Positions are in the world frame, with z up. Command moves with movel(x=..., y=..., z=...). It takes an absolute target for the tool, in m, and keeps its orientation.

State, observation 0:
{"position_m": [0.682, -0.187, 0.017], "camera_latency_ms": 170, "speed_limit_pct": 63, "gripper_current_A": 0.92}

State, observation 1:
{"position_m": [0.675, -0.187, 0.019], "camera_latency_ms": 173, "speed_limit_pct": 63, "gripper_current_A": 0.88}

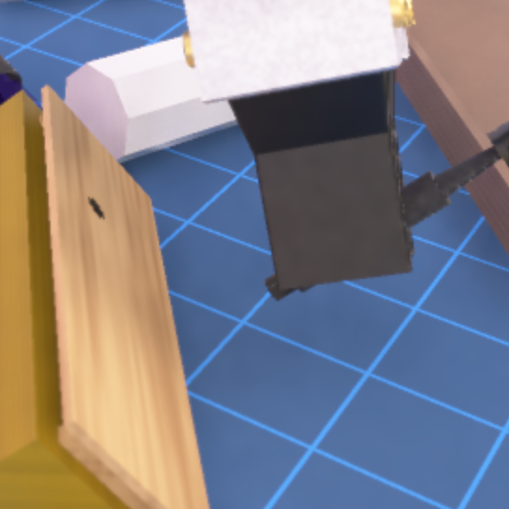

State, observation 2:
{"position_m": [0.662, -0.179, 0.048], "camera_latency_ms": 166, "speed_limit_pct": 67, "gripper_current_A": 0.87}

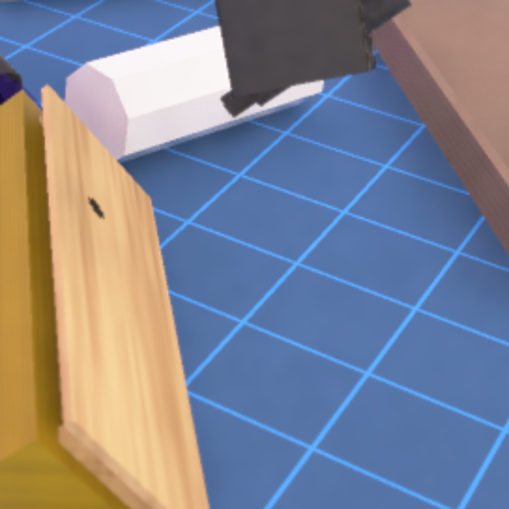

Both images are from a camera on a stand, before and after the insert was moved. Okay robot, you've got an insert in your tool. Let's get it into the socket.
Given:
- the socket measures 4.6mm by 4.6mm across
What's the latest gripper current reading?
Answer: 0.87 A

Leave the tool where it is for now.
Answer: movel(x=0.662, y=-0.179, z=0.048)

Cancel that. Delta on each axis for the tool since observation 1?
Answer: [-0.013, 0.008, 0.029]
